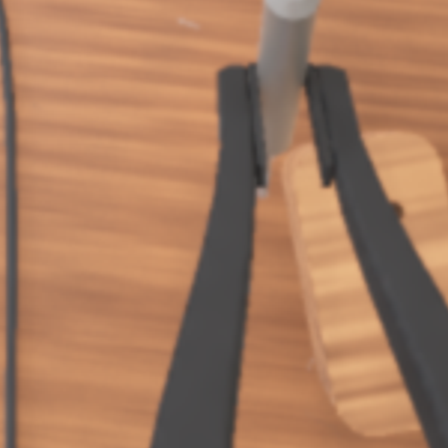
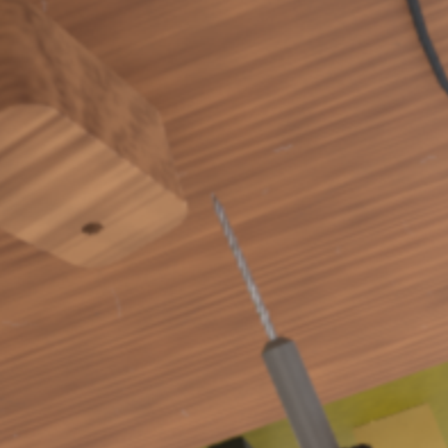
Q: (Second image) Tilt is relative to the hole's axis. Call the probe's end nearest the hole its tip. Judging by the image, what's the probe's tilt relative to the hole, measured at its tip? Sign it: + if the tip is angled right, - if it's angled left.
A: -7°
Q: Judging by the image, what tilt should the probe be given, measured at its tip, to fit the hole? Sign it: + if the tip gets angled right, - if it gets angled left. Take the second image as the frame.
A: 7°
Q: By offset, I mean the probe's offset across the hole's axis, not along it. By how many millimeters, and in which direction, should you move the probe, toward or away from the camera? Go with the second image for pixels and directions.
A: 5.4 mm away from the camera
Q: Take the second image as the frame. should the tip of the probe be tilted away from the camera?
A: yes
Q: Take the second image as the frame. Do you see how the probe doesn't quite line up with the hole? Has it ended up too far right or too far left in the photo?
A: It's ended up too far right.
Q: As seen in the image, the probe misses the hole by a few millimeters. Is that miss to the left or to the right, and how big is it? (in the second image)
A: To the right, 28.8 mm
